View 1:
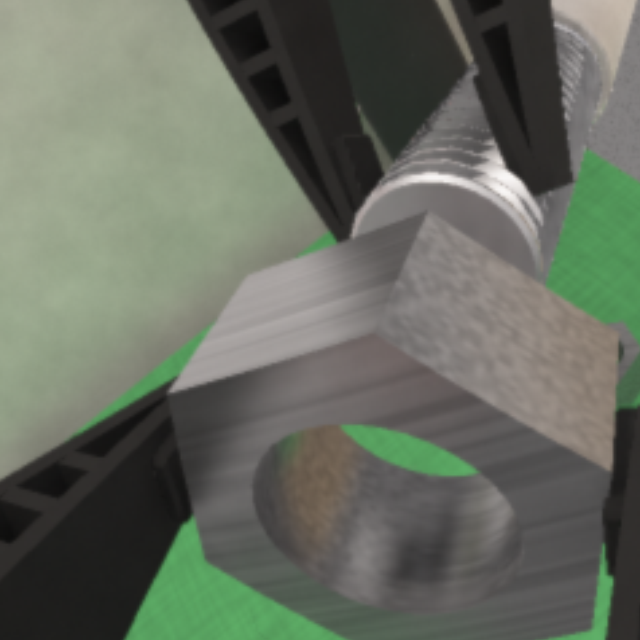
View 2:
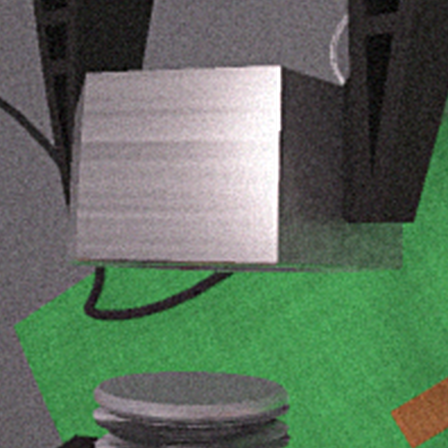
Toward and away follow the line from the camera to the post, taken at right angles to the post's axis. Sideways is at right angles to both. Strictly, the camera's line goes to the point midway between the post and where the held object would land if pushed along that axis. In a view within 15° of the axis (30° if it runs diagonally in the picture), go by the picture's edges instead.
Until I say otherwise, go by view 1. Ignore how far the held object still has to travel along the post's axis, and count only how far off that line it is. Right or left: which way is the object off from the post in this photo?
It's off to the right.
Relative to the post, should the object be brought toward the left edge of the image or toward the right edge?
It should be brought toward the left edge.
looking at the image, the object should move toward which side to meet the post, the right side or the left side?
the left side
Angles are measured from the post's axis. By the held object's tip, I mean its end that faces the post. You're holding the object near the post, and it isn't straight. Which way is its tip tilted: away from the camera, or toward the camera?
toward
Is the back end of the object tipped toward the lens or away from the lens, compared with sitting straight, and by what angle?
Away from the lens, 2°
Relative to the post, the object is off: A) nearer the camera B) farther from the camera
B
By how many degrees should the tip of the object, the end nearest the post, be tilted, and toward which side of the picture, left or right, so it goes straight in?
3° to the right
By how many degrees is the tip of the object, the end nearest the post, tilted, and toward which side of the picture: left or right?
3° to the left
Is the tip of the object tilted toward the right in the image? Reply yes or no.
no
